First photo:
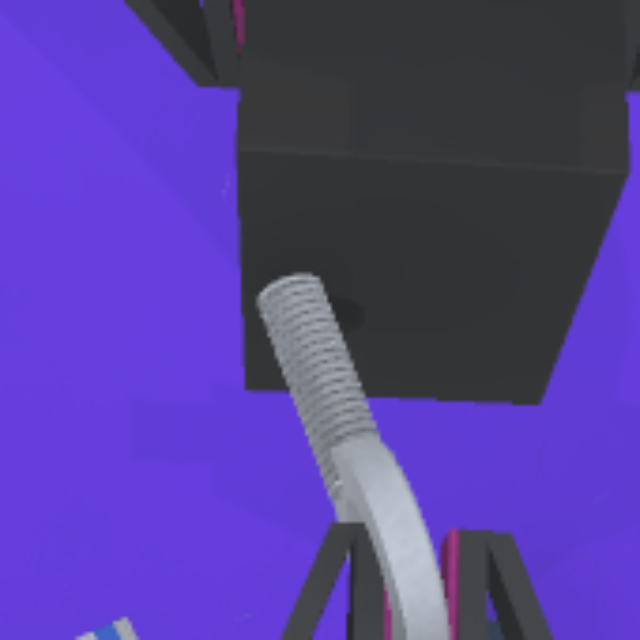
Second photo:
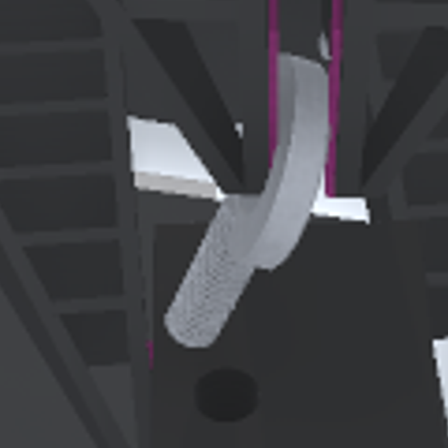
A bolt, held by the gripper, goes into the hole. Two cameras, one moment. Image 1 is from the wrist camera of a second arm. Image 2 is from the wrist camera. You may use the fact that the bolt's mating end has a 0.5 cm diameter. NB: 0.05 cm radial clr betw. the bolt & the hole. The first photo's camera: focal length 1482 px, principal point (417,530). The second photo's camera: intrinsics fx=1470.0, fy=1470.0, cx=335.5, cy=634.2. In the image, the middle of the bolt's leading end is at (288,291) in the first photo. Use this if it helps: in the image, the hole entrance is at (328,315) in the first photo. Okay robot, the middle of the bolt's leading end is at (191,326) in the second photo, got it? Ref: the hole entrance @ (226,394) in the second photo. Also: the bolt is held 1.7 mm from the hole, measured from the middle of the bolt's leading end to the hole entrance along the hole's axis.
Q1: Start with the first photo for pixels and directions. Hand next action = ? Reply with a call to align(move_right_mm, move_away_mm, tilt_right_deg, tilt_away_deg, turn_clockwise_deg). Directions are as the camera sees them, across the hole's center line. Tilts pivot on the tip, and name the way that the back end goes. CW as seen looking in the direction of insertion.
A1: align(3.0, 6.4, -21, -2, 0)
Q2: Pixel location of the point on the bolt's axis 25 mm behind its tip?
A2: (408,607)
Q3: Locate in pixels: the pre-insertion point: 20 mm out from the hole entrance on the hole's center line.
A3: (319,561)
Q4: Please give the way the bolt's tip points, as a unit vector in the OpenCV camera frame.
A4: [-0.35, -0.89, 0.28]
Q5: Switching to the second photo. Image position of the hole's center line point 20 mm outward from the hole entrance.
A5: (218,231)
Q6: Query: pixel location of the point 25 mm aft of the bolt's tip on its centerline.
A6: (295,127)
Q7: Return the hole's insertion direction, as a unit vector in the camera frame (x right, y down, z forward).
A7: [-0.03, 0.48, 0.87]
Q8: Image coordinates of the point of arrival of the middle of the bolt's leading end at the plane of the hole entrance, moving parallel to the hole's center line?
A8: (192,339)
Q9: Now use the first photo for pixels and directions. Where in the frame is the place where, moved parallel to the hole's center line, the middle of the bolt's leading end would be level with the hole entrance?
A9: (289,270)
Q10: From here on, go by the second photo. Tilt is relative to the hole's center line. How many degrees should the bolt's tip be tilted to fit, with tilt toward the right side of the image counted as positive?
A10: 21°
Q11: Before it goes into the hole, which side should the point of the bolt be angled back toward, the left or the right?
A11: It should be angled back toward the right.
